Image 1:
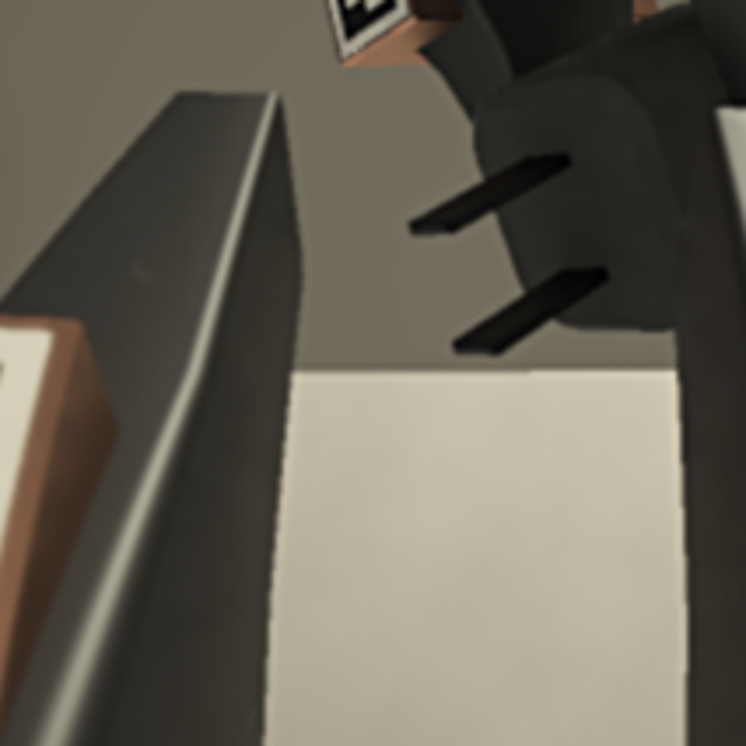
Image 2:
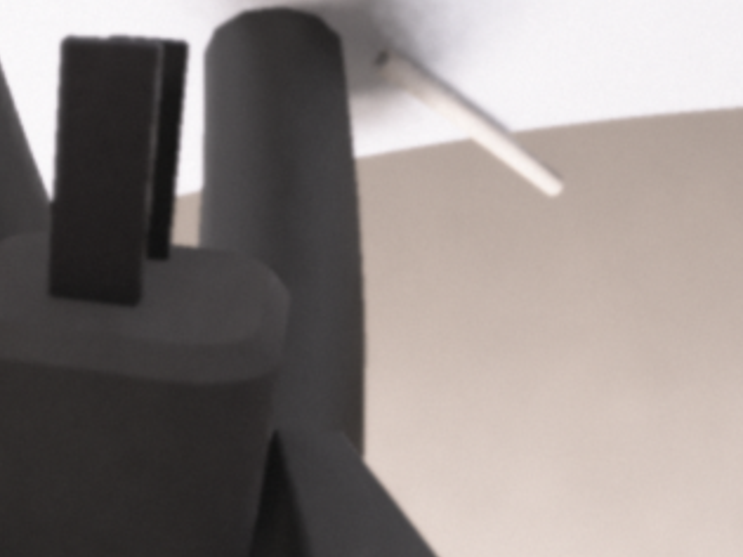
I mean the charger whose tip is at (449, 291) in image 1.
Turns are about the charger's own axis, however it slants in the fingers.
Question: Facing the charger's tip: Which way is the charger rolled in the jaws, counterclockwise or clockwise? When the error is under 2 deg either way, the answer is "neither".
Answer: clockwise
